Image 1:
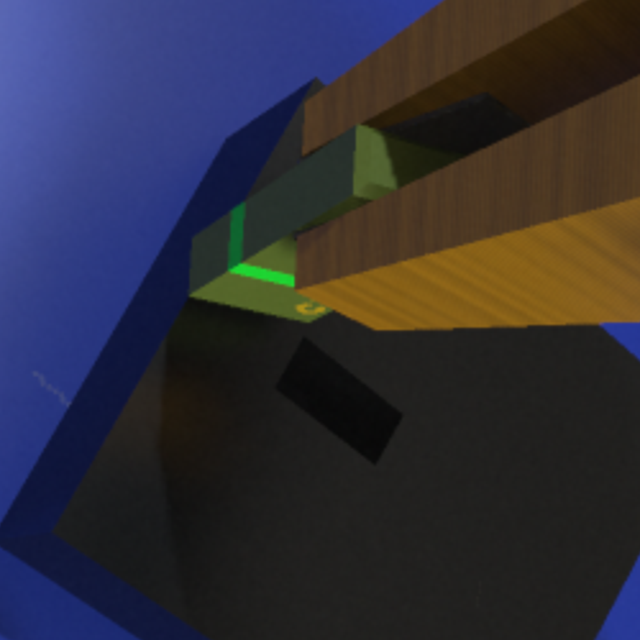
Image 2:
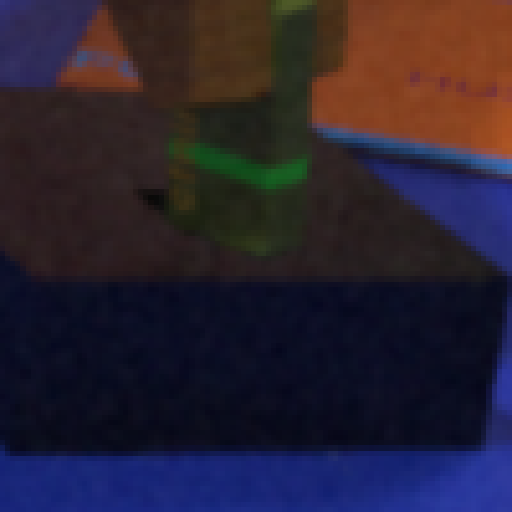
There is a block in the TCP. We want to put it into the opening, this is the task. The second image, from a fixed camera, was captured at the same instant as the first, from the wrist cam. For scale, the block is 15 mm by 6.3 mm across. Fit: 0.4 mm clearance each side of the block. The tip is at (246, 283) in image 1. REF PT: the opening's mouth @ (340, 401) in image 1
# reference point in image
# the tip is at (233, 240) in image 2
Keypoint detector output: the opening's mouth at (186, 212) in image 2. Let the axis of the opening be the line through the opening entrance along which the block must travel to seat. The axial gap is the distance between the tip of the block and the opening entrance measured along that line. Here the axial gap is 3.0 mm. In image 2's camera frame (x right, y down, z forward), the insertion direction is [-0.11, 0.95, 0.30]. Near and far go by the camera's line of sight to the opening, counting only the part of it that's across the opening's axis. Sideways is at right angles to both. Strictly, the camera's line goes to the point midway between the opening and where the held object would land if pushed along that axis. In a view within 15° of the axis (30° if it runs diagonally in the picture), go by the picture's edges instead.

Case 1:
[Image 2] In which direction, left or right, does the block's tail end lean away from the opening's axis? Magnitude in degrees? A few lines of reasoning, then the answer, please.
Tip at (233, 240)
10 mm back along its center line: (238, 158)
If it were straight, that would be at (247, 157)
The difference has a component of 8.3 px left
At about 8.93 px/mm, that's 8.3 / 8.93 = 0.9 mm
Its tail end leans asin(0.9 / 10) = 5° that way, so its tip points right
Answer: 5° left
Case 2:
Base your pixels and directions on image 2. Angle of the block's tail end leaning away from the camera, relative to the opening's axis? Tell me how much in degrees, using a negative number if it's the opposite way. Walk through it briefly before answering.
Tip at (233, 240)
10 mm back along its center line: (238, 158)
If it were straight, that would be at (247, 157)
The difference has a component of 1.4 px closer to the camera
At about 2.6 px/mm, that's 1.4 / 2.6 = 0.5 mm
Its tail end leans asin(0.5 / 10) = 3° that way, so its tip points farther from the camera
Answer: -3
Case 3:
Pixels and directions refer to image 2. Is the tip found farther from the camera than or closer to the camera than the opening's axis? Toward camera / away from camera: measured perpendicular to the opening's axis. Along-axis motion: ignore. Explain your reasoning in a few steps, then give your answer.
Image 2: tip at (233, 240), opening at (186, 212)
Image 1: tip at (246, 283), opening at (340, 401)
Let g be the gap along the axis, d the offset away from image 2's camera, and s the offset to the right in image 2
s ≈ 5.8 mm
In image 2 it looks -2.4 mm out along the axis: 0.95 g + 0.3 d = -2.4
In image 1 it looks -14.7 mm across the axis (down is positive): 0.96 d + 0.29 s = -14.7
Solving: g = 2.9 mm, d = -17.1 mm
Answer: closer
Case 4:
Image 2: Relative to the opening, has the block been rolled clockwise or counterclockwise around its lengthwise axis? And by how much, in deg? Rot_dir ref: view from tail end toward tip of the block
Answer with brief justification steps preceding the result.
Across its tip, its midline runs from (190, 225) to (278, 256)
Matched to the opening, that would run from (210, 221) to (257, 261)
So it's rolled about 25° counterclockwise
Answer: 25° counterclockwise
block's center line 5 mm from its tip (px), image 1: (271, 268)
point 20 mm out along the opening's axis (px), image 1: (450, 374)
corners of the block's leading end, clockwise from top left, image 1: (195, 251), (298, 276), (296, 314), (192, 291)
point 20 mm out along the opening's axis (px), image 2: (212, 50)
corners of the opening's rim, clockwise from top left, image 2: (132, 189), (187, 190), (242, 235), (186, 235)
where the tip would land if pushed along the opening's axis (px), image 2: (229, 265)
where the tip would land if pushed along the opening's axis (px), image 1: (233, 289)
